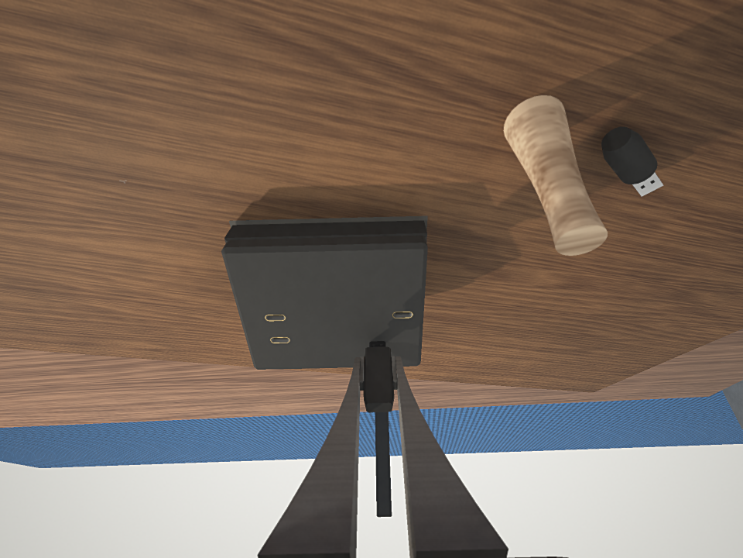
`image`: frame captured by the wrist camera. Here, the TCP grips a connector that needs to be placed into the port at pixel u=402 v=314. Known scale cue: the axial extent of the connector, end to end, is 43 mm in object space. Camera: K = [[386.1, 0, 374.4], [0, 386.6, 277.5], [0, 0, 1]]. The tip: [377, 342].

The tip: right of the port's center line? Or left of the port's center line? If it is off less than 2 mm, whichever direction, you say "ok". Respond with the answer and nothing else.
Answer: left
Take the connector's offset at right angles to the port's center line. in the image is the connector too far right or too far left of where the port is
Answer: too far left
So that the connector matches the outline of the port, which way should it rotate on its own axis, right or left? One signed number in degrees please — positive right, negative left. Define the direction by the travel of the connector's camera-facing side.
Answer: 0.0
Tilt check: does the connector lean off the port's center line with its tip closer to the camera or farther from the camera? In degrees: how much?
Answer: farther, 6.9 degrees
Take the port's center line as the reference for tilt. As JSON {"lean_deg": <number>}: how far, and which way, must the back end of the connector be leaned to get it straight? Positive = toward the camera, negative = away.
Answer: {"lean_deg": -6.9}
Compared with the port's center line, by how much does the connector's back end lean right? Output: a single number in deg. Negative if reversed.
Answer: 0.6
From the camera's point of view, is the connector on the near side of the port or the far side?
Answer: The far side.
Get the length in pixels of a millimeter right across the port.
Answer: 2.1
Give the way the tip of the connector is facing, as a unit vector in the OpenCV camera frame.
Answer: [-0.01, -0.46, 0.89]
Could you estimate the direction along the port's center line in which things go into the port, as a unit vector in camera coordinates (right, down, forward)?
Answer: [-0.01, -0.56, 0.83]
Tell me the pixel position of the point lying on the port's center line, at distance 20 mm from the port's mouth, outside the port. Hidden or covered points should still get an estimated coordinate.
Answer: [405, 344]
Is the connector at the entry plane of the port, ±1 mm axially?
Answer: yes
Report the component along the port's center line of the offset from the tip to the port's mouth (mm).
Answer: 0.3 mm
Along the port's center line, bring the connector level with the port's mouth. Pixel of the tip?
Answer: [377, 342]
